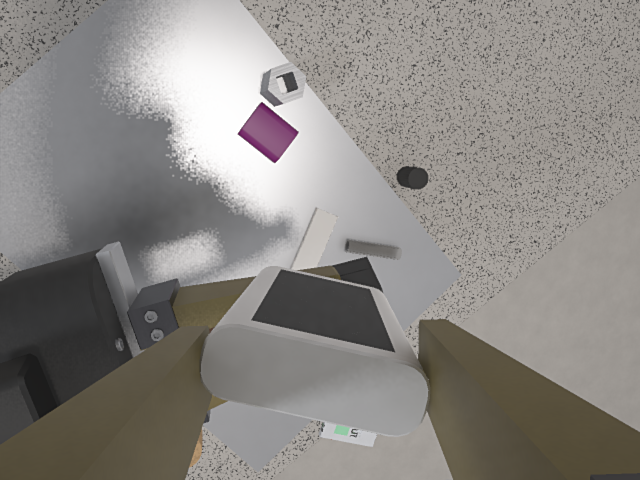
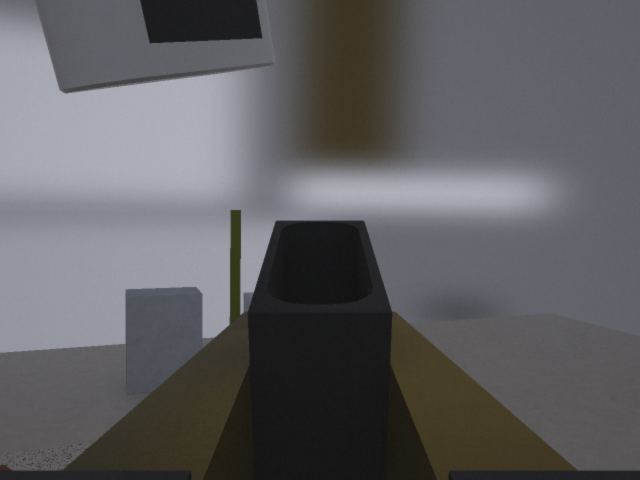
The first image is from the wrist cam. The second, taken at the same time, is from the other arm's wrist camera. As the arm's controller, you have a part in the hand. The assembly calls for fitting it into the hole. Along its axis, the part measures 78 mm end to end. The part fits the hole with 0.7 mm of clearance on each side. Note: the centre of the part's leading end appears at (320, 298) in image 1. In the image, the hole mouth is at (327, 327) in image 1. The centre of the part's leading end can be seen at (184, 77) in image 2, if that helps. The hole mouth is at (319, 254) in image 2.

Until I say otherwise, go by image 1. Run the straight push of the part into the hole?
Not yet. Swing the part's rear end 2° to the right and 8° further from the camera, pivoting on its tip. Twist it 27° anticlockwise, as seen from its rear end. Move the part 1.2 mm to the right and 23.7 mm further from the camera. Then push it straight in.
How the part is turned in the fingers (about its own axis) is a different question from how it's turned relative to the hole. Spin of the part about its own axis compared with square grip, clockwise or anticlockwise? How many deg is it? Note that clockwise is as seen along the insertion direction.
14° clockwise
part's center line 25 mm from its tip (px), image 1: (319, 316)
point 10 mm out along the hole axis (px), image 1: (328, 337)
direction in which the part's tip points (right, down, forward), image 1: [0.02, -0.10, 1.00]
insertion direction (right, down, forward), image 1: [-0.04, -0.22, 0.97]
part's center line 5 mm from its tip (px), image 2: (178, 47)
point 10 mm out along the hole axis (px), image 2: (319, 202)
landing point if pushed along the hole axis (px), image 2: (196, 250)
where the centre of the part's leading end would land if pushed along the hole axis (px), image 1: (317, 272)
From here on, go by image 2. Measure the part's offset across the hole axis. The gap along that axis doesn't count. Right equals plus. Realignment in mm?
23.2 mm
